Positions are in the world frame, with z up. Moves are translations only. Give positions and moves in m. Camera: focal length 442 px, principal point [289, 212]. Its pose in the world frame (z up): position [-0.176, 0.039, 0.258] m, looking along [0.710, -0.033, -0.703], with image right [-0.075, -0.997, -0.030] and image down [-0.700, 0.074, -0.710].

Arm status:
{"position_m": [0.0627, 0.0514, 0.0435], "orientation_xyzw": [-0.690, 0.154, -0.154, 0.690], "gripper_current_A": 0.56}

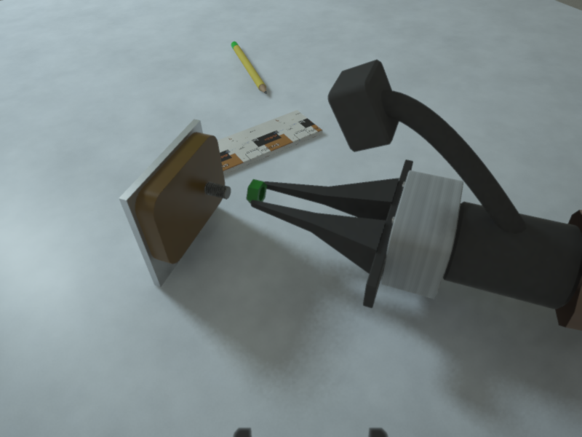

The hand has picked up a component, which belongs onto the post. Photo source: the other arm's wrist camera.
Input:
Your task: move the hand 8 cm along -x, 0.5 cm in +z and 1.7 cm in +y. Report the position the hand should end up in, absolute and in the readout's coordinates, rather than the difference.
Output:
[-0.0173, 0.0684, 0.0485]
